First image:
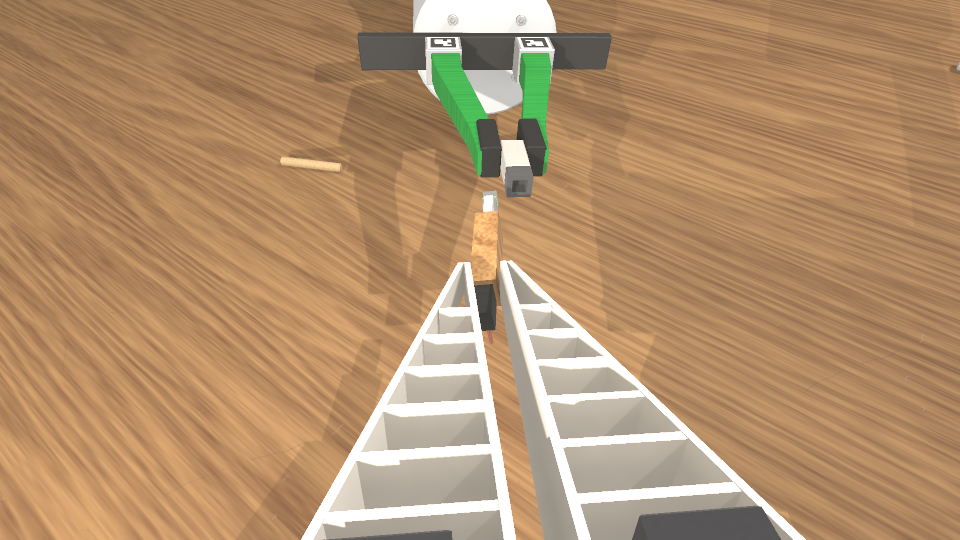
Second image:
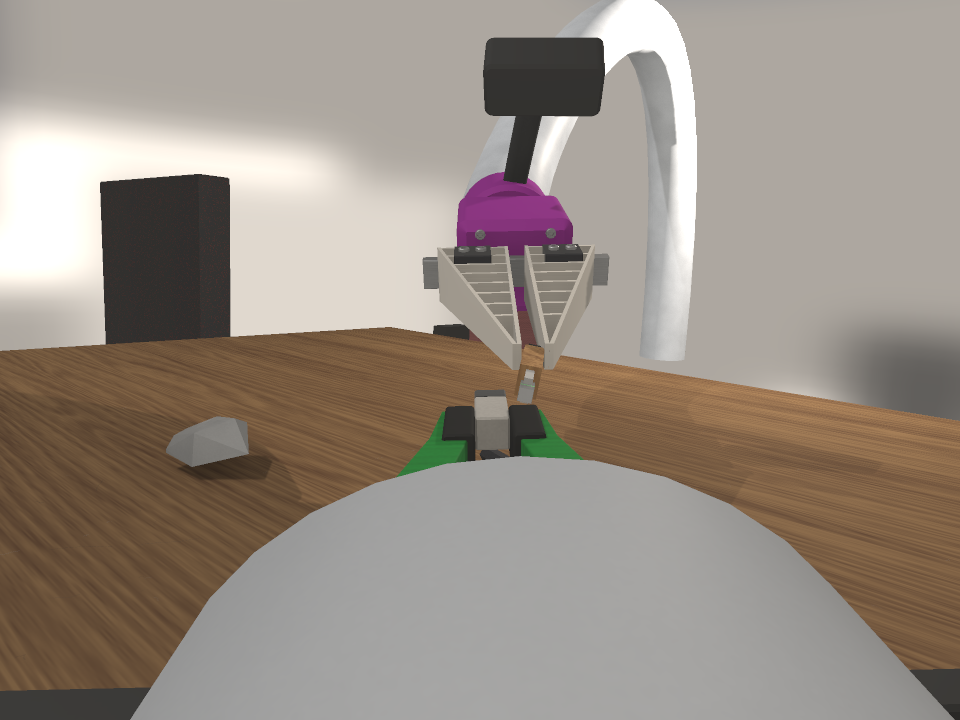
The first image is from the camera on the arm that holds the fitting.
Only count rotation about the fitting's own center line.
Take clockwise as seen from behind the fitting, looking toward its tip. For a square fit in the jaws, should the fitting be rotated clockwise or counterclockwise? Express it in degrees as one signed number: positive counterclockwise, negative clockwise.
-12
